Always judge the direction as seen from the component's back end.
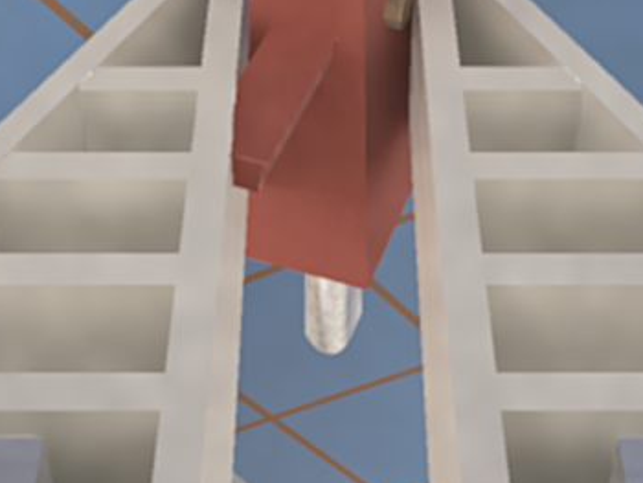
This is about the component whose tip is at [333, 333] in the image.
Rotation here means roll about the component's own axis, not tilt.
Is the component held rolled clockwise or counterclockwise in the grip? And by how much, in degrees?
20 degrees clockwise
